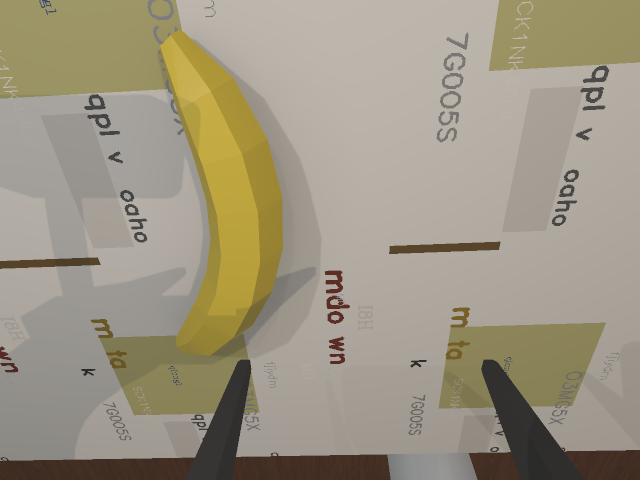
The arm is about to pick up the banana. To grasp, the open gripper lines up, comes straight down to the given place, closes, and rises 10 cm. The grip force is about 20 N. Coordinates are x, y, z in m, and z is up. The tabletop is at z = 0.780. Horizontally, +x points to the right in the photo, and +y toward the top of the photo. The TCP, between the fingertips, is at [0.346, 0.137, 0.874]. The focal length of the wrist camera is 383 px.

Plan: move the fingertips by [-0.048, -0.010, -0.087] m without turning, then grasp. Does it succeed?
Yes

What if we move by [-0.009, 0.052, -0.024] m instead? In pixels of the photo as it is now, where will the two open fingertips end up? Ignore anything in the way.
[215, 151] and [458, 149]

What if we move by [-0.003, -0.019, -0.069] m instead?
[272, 276] and [412, 275]
